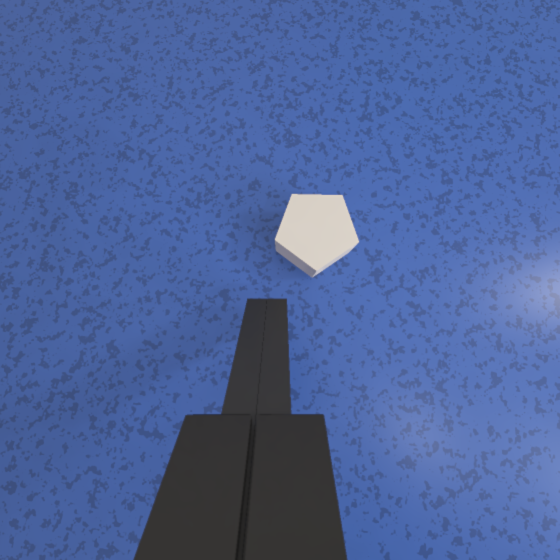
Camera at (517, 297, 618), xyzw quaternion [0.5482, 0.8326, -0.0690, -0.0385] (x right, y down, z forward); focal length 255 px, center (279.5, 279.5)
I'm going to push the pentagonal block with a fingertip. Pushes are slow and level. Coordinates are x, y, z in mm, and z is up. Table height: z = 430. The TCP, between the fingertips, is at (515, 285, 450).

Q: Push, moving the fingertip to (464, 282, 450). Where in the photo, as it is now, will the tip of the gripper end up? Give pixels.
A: (293, 239)

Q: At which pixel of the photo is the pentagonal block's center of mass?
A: (314, 234)

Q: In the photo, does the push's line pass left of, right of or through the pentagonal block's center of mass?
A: Left of it

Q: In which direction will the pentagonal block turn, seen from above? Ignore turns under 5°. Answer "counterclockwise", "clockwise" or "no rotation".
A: clockwise
